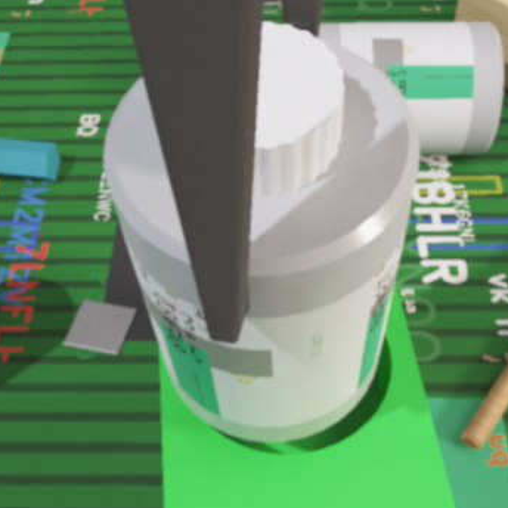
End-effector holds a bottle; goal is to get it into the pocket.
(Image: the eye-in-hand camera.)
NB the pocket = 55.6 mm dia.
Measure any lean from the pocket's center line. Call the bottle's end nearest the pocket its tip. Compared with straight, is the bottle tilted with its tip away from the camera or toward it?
It's tilted with its tip away from the camera.
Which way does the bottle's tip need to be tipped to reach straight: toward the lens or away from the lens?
Toward the lens, by 7°.
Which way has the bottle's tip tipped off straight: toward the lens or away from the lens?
Away from the lens, by 7°.
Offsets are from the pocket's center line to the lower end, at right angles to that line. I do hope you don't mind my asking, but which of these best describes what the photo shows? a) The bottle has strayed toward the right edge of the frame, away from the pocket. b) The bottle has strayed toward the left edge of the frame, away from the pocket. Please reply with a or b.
b
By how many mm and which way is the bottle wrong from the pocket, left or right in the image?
3.8 mm left
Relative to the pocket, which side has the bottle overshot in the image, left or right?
Left
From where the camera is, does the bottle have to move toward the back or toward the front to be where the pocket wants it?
back
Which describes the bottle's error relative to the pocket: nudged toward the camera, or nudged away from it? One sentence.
It's nudged toward the camera.
